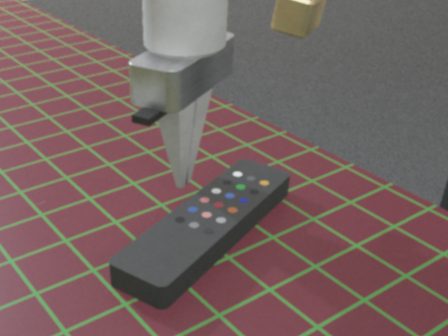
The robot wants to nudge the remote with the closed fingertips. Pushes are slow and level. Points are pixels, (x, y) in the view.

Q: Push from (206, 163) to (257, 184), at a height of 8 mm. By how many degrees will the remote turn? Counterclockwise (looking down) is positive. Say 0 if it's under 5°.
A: -14
